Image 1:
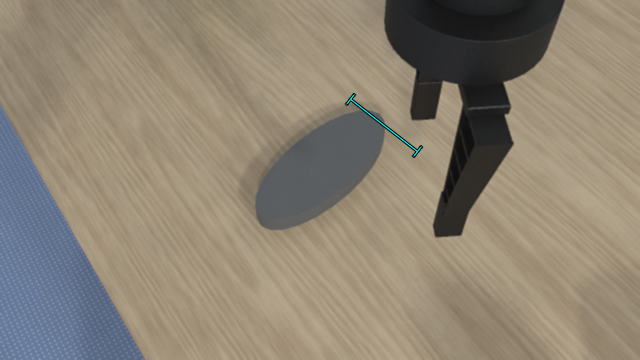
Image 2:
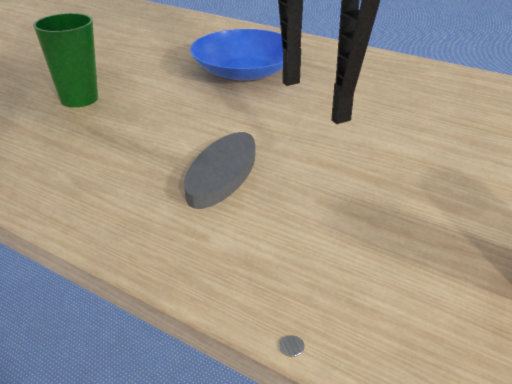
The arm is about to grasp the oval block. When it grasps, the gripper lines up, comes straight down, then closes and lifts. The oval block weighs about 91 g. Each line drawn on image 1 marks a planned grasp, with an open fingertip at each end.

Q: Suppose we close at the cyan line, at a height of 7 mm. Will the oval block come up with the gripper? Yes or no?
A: No
